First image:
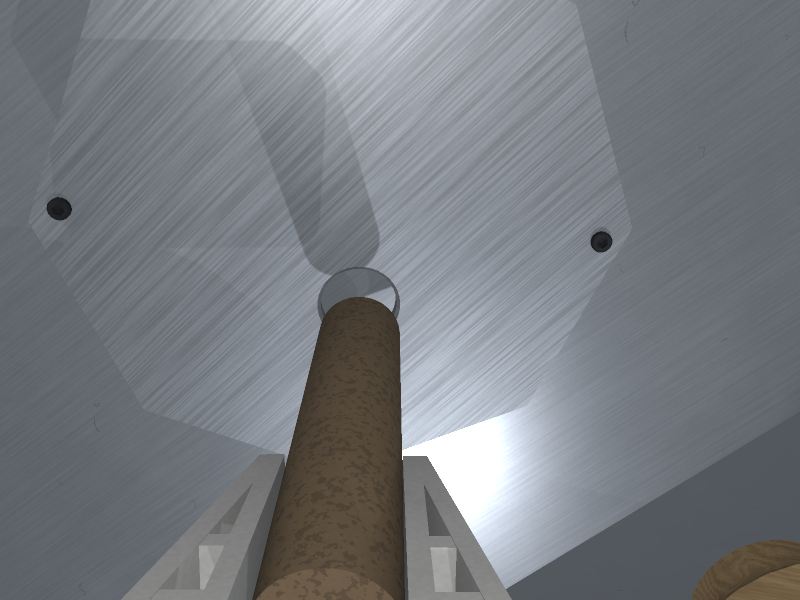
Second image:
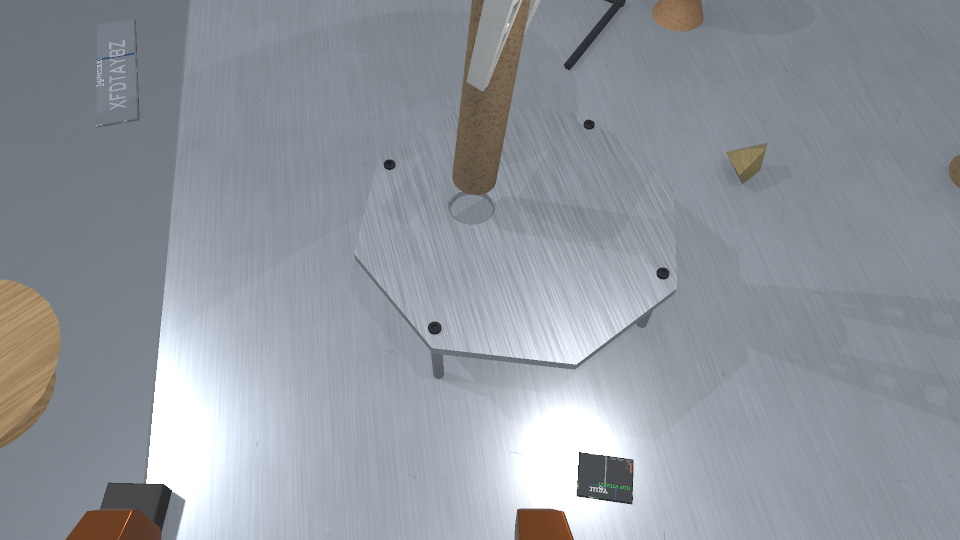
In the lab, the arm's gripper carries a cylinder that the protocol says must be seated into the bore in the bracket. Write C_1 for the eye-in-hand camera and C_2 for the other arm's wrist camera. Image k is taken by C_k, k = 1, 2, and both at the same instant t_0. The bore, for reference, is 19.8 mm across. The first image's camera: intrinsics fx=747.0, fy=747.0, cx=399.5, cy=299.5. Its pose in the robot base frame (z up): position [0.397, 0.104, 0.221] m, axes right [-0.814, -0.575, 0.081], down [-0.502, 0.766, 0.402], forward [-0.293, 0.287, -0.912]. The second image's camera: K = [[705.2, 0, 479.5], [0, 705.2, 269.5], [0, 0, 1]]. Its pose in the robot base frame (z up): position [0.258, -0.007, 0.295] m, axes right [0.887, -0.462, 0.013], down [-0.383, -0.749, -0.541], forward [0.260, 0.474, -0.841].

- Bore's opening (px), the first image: (358, 305)
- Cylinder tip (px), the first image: (359, 334)
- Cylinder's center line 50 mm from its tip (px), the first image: (347, 444)
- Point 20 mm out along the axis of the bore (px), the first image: (361, 340)
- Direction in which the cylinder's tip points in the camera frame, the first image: [-0.01, -0.34, 0.94]
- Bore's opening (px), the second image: (471, 205)
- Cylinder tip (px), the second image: (474, 178)
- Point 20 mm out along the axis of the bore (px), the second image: (471, 176)
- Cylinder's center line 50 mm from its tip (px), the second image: (488, 87)
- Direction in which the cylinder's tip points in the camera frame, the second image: [-0.11, 0.56, 0.82]
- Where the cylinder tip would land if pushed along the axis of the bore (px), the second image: (474, 205)
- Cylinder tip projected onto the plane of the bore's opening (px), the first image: (357, 301)
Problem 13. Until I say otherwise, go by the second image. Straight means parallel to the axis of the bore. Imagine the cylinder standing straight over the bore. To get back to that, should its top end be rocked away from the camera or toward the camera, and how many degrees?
Toward the camera, 2 degrees.
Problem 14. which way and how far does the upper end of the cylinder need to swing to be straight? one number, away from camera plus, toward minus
-2°
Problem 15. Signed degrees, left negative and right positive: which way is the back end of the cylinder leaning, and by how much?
+5°
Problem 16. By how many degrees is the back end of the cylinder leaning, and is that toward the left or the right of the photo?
5°, toward the right.
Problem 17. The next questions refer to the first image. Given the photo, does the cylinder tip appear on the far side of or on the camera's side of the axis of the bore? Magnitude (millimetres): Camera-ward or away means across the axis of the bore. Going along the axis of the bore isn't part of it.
Camera's side, 1.0 mm
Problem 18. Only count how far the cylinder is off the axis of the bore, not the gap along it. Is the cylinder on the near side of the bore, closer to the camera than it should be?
Yes
